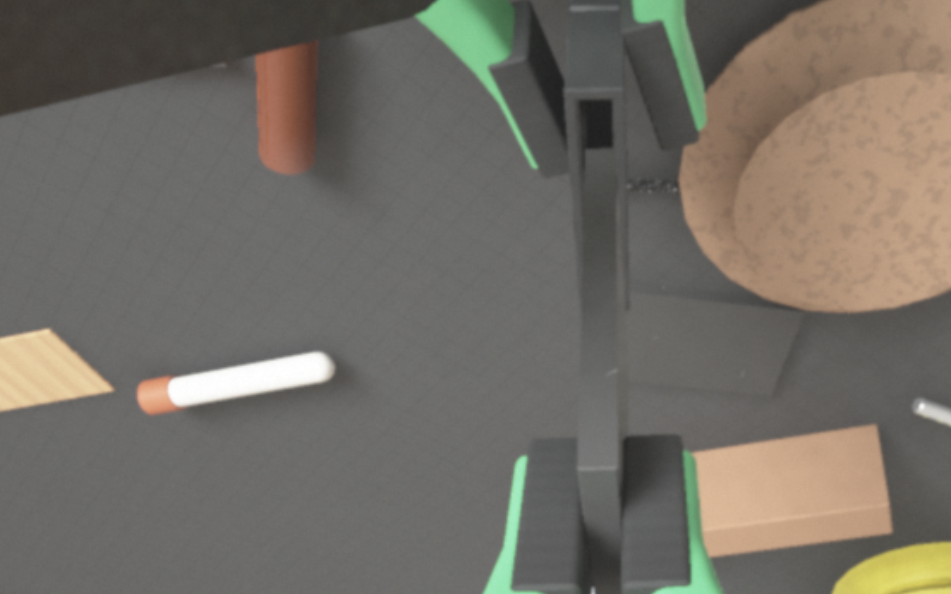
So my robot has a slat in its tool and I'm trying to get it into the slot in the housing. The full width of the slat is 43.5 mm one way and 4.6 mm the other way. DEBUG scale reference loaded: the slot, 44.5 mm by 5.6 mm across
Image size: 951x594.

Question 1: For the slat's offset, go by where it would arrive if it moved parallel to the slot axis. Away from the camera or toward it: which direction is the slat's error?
Toward the camera.
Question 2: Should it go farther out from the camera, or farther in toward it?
Farther out from the camera, 5 mm.
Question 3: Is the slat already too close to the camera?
Yes
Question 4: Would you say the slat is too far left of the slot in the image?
No
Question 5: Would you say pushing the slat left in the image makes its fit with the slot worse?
No
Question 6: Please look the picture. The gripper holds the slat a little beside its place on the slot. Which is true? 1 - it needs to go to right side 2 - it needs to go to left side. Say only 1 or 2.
2
